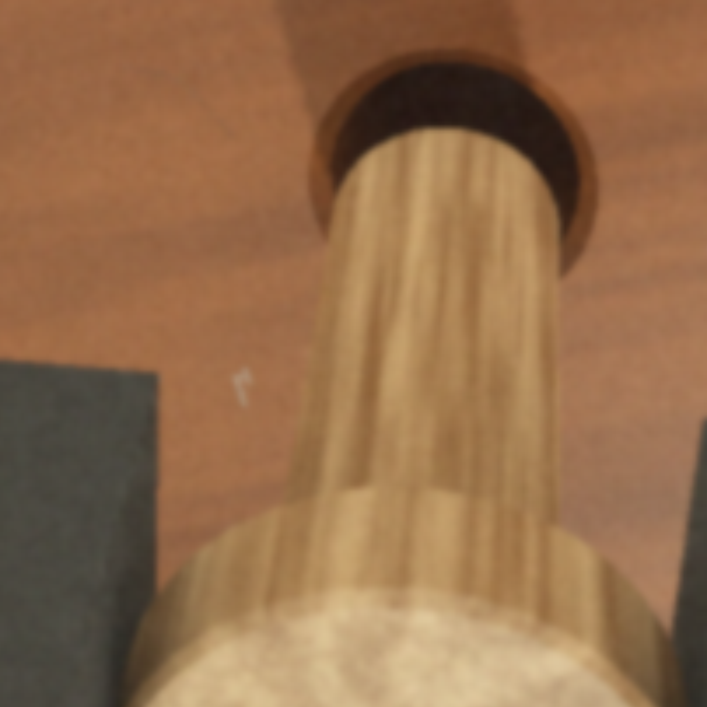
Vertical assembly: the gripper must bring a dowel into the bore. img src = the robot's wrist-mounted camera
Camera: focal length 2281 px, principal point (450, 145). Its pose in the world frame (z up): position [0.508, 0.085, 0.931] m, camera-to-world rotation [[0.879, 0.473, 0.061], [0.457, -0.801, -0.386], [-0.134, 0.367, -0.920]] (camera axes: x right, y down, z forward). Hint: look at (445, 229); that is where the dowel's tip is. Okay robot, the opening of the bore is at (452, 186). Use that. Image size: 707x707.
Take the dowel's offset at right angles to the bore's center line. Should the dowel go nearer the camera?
Yes
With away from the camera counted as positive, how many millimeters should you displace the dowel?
-1.7 mm
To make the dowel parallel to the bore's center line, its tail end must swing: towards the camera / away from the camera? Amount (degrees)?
3.9 degrees towards
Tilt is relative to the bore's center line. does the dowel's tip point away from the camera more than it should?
no
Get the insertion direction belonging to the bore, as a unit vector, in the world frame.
[0.00, 0.00, -1.00]
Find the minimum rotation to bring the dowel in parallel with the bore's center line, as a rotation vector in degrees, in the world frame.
[-3, -7, 0]
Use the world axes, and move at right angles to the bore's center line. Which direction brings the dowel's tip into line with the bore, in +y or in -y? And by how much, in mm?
1.6 mm +y
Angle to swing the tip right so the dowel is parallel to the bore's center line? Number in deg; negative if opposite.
6.9
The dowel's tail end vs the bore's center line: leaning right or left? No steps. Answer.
Right
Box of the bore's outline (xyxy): [328, 68, 578, 301]
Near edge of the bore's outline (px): (490, 75)
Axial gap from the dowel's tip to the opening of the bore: 1.9 mm
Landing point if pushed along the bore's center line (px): (449, 215)
